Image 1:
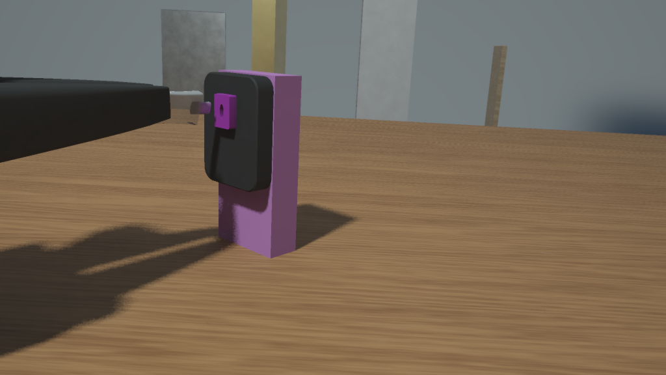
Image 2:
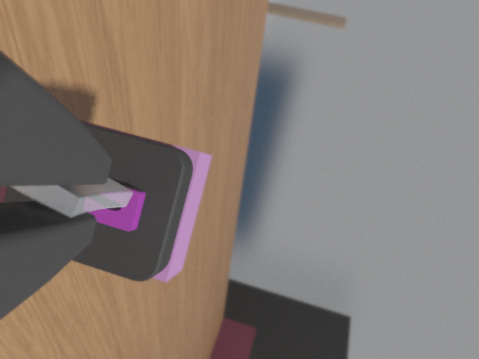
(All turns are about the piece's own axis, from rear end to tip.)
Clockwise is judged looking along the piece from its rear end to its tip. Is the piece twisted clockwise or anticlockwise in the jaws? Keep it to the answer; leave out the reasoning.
Clockwise
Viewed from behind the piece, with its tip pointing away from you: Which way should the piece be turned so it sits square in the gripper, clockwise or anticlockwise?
Anticlockwise
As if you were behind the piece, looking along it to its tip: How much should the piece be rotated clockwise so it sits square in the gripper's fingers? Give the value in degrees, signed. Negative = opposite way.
-13.8
